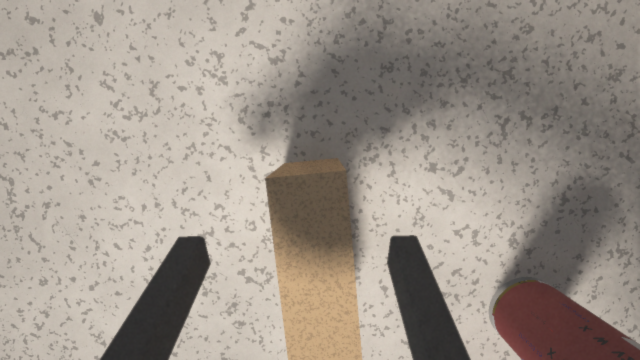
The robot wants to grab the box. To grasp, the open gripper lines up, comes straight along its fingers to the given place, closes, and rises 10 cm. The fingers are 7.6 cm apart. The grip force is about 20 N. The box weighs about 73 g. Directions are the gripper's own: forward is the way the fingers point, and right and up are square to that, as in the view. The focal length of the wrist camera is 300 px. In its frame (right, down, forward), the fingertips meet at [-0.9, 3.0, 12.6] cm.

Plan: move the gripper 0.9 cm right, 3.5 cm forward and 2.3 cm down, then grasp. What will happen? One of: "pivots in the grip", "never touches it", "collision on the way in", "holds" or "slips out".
holds

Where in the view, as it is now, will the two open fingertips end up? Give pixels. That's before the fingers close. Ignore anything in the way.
[252, 240] and [388, 239]
